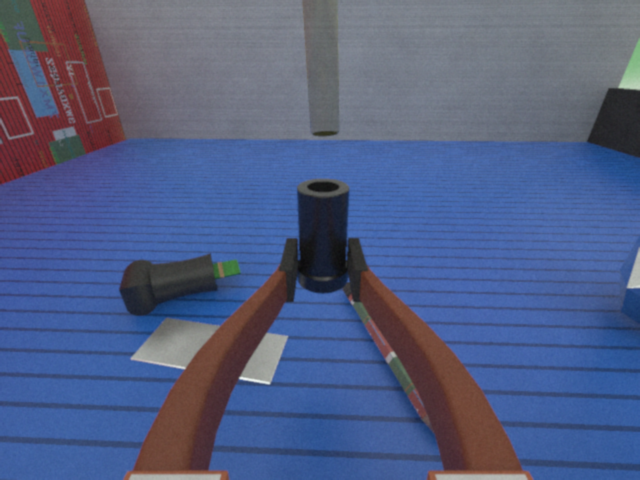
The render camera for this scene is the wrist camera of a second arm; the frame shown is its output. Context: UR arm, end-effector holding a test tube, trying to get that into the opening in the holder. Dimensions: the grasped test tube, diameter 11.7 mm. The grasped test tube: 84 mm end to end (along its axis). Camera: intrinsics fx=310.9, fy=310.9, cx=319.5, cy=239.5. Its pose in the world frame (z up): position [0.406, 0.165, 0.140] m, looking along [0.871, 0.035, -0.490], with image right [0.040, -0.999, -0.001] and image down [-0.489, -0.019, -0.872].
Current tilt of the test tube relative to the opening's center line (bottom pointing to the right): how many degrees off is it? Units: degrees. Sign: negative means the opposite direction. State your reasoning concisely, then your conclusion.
Bottom at (325, 133)
30 mm back along its center line: (321, 45)
If it were straight, that would be at (325, 45)
The difference has a component of 4.2 px to the left
At about 2.84 px/mm, that's 4.2 / 2.84 = 1.5 mm
Its top leans asin(1.5 / 30) = 3° that way, so its bottom points to the right
Answer: 3
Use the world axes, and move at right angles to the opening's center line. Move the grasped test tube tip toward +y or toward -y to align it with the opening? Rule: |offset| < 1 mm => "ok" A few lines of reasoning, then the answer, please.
Move to the right ≈ -0.6 mm, along [0.03, -1.00, 0.00]
Move away from the viewer ≈ -3.4 mm, along [1.00, 0.03, 0.01]
y: -0.6 × -1.0 + -3.4 × 0.03 = 0.5 mm
Answer: ok
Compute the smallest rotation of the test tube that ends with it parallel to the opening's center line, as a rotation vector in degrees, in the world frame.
[3, 1, 0]
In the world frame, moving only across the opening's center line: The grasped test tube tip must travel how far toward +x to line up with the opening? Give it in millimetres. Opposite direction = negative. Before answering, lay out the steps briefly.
Move to the right ≈ -0.6 mm, along [0.03, -1.00, 0.00]
Move away from the viewer ≈ -3.4 mm, along [1.00, 0.03, 0.01]
x: -0.6 × 0.03 + -3.4 × 1.0 = -3.4 mm
Answer: -3.4
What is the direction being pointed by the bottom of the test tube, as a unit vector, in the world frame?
[0.02, -0.05, -1.00]
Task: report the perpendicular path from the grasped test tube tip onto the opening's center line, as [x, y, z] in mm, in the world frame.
[-3.4, 0.6, 0.0]
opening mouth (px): (323, 186)
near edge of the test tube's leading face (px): (325, 136)
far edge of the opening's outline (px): (323, 181)
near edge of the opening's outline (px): (323, 192)
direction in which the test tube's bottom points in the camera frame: [0.05, 0.86, 0.50]
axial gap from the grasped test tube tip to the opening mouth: 21.1 mm
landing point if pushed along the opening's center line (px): (324, 183)
